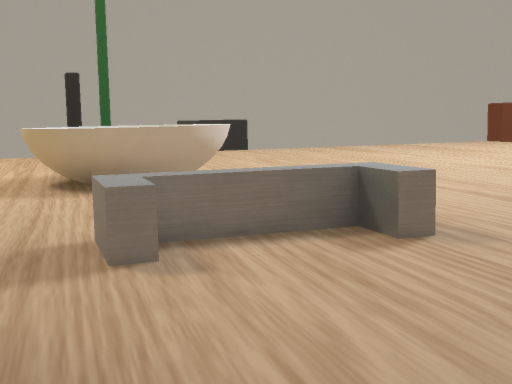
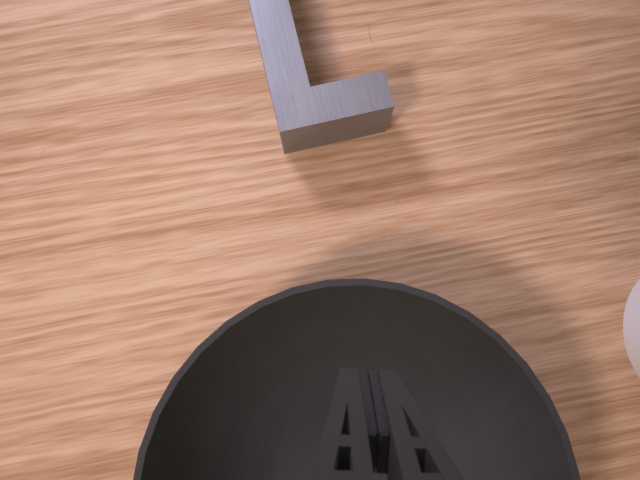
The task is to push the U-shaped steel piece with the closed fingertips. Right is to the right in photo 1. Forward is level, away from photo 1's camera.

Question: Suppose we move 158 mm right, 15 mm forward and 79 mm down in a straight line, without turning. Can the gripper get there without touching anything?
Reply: Yes
